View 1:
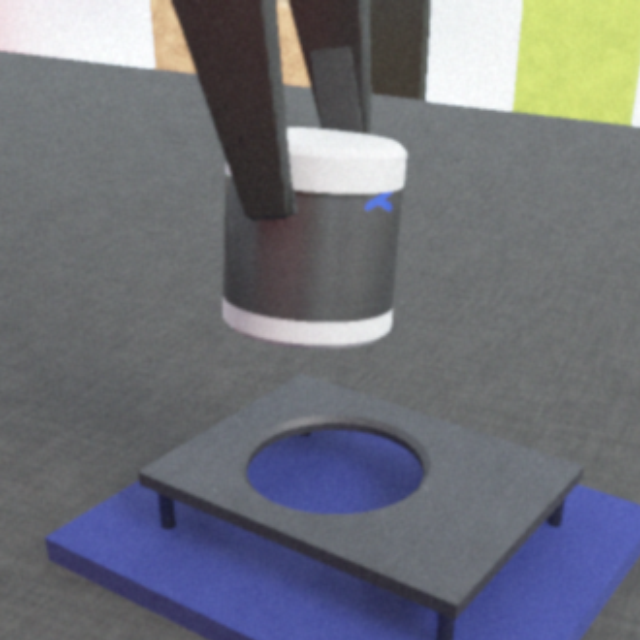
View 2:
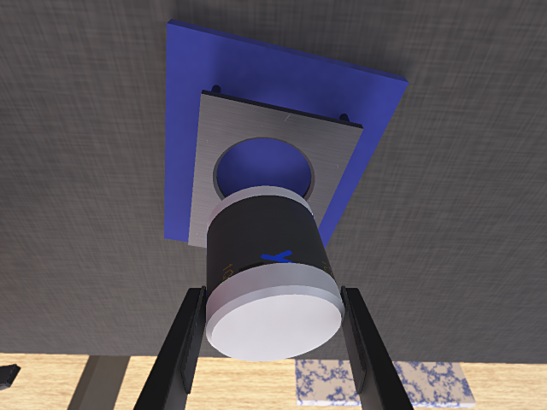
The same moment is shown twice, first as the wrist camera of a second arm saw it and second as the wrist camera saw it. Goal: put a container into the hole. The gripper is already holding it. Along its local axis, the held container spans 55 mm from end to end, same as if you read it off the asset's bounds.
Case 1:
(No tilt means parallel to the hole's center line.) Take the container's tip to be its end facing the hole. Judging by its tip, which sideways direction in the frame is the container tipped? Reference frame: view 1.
Left
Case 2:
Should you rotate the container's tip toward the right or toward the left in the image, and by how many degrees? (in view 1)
Toward the right, 3.4°
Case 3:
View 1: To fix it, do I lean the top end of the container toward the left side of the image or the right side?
Left side
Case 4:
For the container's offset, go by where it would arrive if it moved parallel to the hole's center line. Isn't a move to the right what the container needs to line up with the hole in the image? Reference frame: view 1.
Yes
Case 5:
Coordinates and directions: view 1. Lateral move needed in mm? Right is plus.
8.9 mm
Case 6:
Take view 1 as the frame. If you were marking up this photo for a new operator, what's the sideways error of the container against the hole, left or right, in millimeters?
Left, 8.9 mm
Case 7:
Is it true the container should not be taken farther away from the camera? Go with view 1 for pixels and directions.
Yes
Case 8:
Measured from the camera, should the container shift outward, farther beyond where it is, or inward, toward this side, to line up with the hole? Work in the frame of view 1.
Inward
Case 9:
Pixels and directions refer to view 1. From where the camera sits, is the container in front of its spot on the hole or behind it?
behind
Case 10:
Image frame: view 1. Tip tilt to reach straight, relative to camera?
7.5° away from the camera.
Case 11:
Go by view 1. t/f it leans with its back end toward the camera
false
